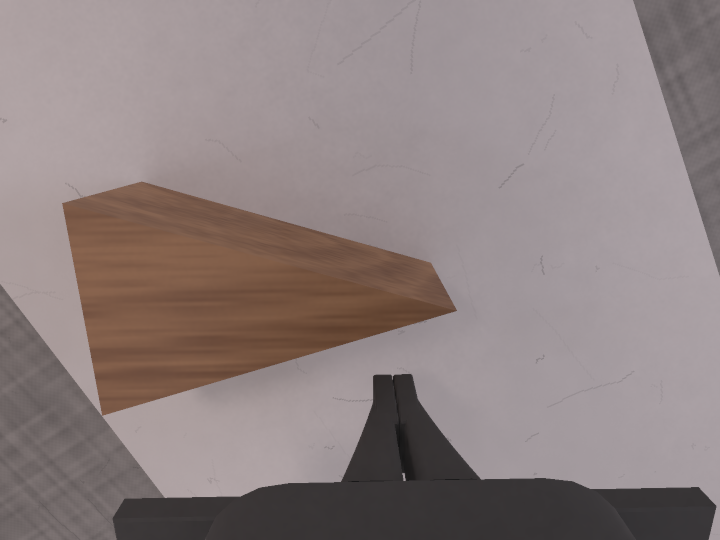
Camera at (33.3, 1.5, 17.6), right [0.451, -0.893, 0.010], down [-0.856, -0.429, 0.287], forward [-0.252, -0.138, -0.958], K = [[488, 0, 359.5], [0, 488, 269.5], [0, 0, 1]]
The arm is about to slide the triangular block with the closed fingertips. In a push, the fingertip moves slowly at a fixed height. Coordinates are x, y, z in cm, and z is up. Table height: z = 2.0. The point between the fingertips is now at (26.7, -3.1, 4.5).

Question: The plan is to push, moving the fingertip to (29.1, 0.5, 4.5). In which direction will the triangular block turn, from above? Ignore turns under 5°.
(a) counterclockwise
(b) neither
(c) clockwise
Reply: a

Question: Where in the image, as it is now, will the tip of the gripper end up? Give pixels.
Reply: (318, 278)

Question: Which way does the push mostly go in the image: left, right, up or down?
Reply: up

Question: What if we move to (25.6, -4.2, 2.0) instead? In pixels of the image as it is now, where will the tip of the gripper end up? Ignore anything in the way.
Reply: (401, 395)

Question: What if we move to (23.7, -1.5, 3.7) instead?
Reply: (304, 434)

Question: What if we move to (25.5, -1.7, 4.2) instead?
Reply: (333, 403)

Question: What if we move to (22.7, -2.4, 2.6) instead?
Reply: (319, 446)
